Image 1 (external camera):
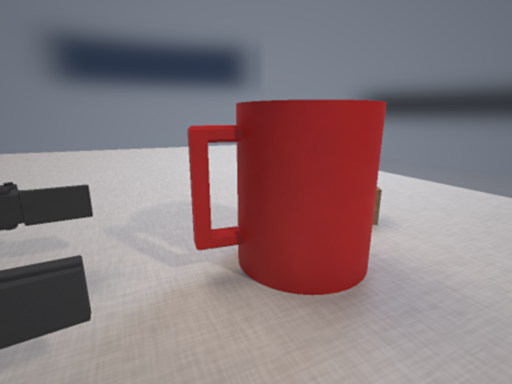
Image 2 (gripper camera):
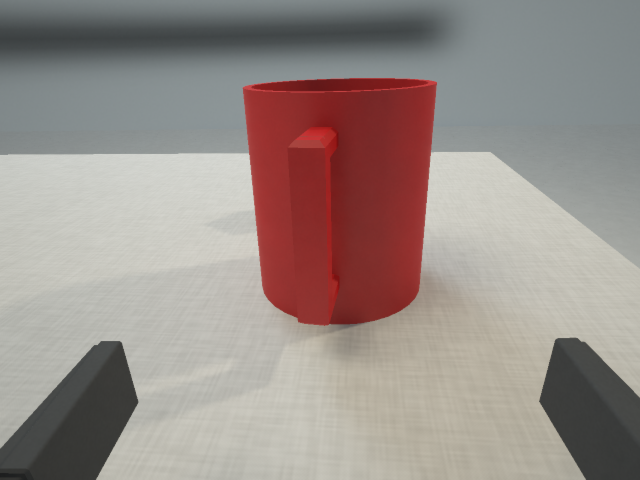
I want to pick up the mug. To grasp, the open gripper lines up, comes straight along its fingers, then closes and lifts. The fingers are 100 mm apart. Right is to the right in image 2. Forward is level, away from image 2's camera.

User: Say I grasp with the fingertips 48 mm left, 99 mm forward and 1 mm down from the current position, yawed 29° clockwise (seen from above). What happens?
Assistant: A finger hits the mug on the way in.
